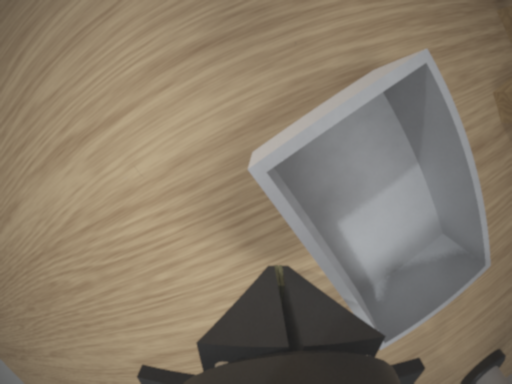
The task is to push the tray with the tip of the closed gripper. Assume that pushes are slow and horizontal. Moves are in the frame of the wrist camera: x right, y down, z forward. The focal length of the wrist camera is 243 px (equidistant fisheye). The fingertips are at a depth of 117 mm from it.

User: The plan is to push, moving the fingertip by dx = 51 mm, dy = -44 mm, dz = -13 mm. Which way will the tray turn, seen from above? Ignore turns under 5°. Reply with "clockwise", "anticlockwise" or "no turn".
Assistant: clockwise

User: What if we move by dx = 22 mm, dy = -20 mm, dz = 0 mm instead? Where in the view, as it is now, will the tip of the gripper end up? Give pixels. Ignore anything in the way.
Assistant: (322, 237)

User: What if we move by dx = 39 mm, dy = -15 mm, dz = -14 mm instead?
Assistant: (363, 249)

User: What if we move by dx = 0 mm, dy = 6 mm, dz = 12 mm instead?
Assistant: (275, 278)

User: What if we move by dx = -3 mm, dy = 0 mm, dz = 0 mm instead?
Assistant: (272, 275)
